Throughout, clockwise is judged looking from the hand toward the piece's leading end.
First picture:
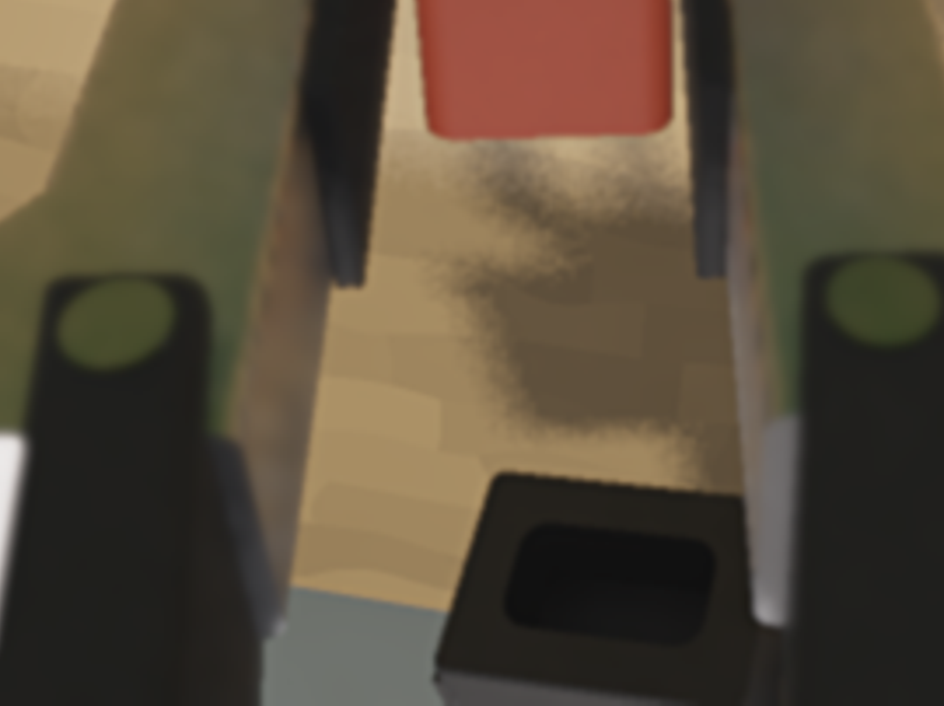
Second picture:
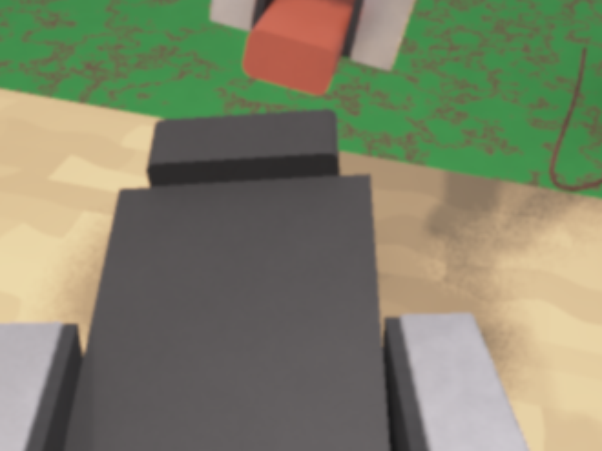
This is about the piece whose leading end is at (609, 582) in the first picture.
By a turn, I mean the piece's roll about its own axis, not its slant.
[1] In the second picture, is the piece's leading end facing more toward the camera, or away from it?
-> Away
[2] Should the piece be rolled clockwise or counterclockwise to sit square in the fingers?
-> Clockwise
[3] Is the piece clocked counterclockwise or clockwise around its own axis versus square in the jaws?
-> Counterclockwise
